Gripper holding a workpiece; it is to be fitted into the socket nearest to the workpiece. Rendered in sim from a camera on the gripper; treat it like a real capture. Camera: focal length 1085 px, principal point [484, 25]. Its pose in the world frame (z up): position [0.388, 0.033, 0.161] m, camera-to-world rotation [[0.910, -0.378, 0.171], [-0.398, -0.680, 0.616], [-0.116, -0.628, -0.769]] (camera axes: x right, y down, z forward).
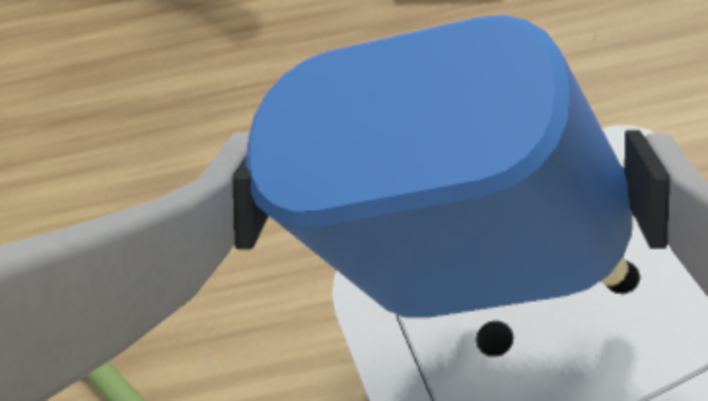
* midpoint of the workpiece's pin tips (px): [538, 281]
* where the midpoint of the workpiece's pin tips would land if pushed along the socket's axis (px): [543, 312]

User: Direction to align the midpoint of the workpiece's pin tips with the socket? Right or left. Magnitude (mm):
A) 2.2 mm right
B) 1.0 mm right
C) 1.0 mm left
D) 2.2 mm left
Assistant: A

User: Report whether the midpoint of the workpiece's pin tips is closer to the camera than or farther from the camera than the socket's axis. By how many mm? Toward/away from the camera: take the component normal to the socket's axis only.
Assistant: closer, 0.4 mm
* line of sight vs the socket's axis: 25°

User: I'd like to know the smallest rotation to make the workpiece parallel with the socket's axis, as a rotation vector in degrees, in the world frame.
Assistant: [0, 13, 0]
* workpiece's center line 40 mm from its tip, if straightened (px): [506, 99]
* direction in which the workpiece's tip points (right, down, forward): [0.32, 0.52, 0.79]
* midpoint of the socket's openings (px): [558, 307]

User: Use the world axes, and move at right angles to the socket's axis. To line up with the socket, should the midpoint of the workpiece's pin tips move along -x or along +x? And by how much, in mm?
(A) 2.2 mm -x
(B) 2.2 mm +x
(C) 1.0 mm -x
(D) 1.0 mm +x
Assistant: B

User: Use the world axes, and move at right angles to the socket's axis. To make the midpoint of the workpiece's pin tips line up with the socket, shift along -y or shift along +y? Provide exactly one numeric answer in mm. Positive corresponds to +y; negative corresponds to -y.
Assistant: -0.3
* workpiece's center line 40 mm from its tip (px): [422, 143]

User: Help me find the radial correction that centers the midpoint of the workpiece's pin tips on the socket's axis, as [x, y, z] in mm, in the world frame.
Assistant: [2.2, -0.3, 0.0]

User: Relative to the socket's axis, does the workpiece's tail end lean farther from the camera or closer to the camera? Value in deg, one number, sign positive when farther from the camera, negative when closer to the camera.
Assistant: -4

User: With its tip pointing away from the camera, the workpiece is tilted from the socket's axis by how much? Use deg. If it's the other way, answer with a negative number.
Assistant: +4

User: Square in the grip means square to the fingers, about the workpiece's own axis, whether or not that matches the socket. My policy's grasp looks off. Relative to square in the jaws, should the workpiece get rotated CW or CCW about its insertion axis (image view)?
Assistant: CW

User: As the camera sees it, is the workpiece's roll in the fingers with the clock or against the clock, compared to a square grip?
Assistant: against the clock

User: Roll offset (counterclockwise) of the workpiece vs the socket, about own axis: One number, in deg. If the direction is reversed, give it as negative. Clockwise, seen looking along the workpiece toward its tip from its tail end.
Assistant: -23
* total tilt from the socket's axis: 13°
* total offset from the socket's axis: 2.2 mm
